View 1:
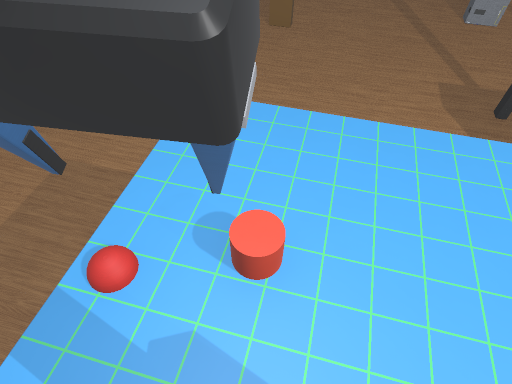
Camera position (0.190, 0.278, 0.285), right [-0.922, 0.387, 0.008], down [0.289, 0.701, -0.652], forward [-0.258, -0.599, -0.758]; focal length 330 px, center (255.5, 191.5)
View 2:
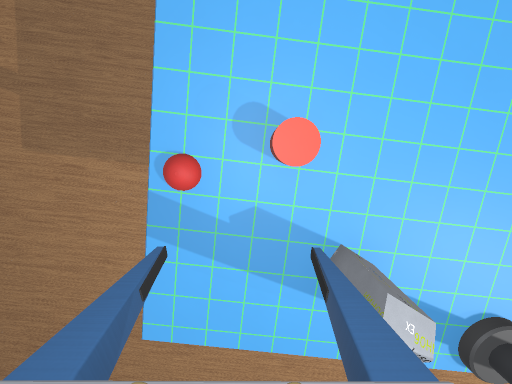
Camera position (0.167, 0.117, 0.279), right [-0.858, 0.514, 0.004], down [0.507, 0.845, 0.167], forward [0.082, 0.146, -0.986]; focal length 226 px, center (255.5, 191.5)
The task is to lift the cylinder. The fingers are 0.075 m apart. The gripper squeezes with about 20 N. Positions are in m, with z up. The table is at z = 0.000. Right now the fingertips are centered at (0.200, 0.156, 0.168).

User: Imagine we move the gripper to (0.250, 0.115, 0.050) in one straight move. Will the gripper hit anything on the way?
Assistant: No.

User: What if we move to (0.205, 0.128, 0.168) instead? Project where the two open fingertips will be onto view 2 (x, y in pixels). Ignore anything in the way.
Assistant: (126, 210) and (274, 211)

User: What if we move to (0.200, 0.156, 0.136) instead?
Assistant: (185, 229) and (298, 230)
